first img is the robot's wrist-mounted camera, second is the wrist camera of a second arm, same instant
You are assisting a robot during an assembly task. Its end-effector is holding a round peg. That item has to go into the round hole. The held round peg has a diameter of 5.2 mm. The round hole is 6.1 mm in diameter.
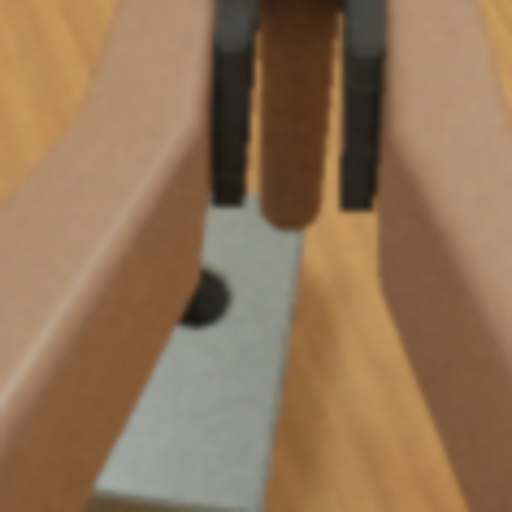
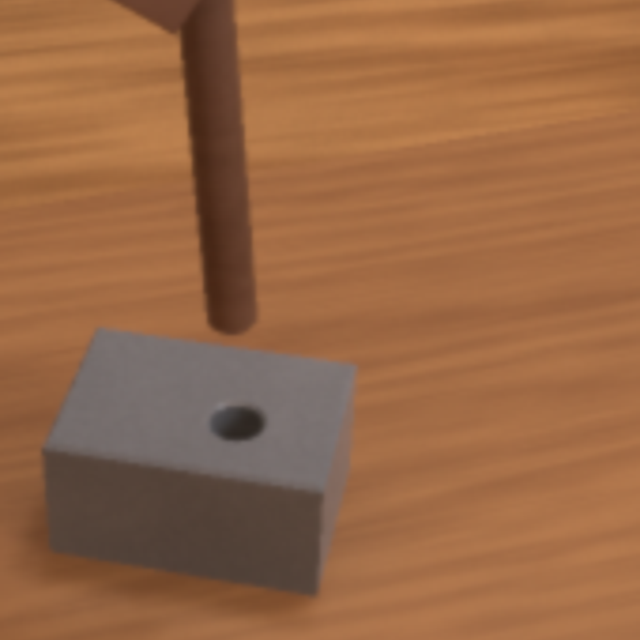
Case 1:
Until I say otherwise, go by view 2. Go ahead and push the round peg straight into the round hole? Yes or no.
No. Swing the round peg's top 5 degrees right, pivoting on its leading end. Shift the round peg 1 mm right and 8 mm farther from the camera. Then push it straight in.
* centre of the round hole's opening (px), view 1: [196, 296]
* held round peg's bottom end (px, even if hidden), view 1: [289, 205]
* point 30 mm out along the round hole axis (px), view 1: [195, 147]
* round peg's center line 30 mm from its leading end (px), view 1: [297, 50]
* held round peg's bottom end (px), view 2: [232, 323]
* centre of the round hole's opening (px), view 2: [236, 420]
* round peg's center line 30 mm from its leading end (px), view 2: [210, 57]
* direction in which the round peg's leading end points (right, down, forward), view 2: [0.08, 0.78, 0.62]
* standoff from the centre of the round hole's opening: 20 mm
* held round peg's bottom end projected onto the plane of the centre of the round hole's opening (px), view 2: [231, 466]
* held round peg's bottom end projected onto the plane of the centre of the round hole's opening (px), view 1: [281, 297]
